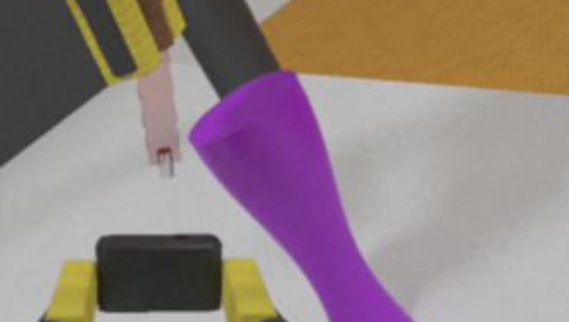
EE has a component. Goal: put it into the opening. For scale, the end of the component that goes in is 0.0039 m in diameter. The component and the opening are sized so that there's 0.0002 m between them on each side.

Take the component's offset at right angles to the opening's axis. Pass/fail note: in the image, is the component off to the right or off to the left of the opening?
Off to the left
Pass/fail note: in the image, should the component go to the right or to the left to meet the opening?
To the right
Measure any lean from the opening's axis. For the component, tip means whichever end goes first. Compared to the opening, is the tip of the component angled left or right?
Right.
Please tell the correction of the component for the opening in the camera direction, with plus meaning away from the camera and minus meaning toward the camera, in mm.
-24.5 mm
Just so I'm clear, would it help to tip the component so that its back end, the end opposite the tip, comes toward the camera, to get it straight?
No
